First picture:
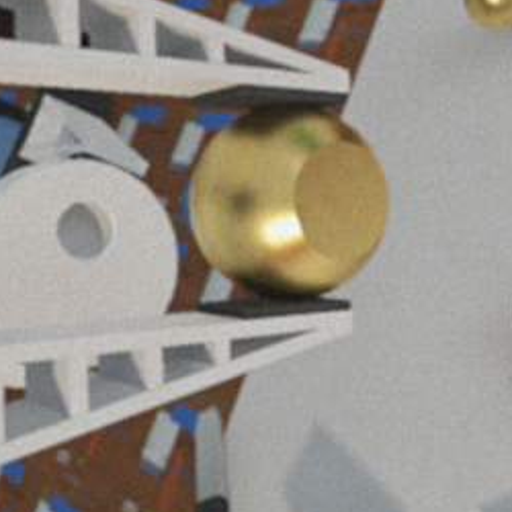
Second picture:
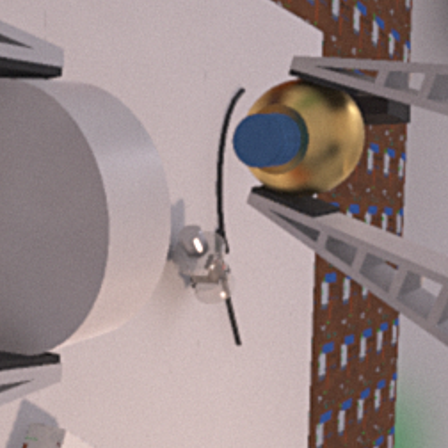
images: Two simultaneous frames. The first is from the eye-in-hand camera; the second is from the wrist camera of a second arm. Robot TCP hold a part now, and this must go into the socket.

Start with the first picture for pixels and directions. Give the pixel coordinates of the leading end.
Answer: [213, 206]
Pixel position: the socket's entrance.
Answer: [86, 230]
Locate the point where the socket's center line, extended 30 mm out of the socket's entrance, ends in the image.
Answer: [147, 230]
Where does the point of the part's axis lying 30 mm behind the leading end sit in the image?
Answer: [320, 201]
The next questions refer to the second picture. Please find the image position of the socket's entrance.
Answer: [74, 171]
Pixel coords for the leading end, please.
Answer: [255, 141]
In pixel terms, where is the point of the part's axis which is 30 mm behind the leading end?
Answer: [315, 137]
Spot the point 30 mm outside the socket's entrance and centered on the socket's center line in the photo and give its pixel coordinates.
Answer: [173, 162]
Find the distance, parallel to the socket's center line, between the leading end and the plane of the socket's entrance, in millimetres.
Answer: 57.7 mm
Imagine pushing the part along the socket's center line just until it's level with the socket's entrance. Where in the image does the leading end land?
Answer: [85, 151]
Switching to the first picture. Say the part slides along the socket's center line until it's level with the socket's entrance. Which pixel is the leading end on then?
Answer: [80, 211]
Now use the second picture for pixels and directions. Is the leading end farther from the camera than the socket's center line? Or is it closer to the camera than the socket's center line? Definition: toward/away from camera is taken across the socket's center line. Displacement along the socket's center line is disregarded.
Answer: closer
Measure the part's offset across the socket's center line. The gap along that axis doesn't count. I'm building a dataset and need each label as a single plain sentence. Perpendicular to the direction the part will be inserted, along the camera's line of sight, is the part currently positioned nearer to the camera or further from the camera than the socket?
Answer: It is positioned nearer to the camera.
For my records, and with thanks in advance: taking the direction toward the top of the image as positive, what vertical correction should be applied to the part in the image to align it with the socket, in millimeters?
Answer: -3.2 mm
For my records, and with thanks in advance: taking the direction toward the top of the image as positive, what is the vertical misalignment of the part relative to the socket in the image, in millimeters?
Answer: +3.2 mm
